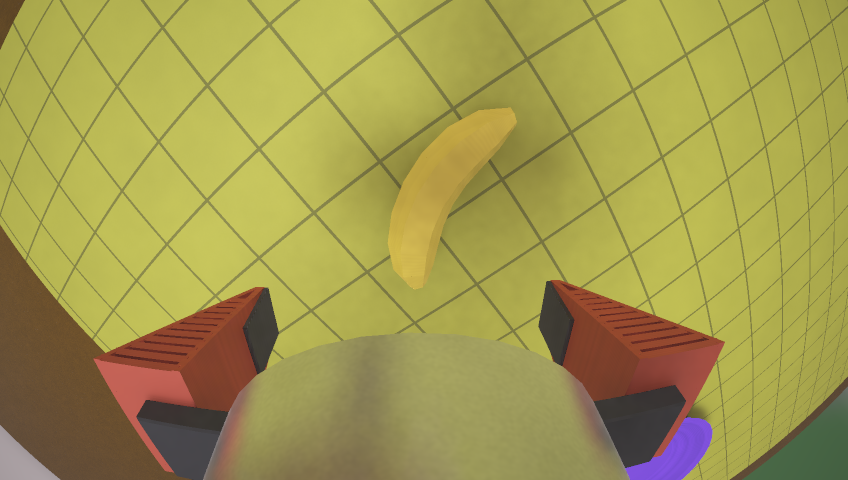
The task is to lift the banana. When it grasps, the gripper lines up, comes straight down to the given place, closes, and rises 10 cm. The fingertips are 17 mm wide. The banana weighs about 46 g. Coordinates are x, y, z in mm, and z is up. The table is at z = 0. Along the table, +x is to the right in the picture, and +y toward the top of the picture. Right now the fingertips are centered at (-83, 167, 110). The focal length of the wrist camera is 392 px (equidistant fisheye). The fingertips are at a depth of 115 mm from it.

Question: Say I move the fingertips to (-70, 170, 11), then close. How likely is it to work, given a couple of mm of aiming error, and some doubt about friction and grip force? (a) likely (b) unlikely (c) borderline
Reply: c

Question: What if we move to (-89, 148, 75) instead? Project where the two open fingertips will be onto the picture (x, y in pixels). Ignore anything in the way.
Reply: (293, 298) and (496, 294)

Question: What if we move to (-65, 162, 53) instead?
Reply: (351, 244) and (538, 240)
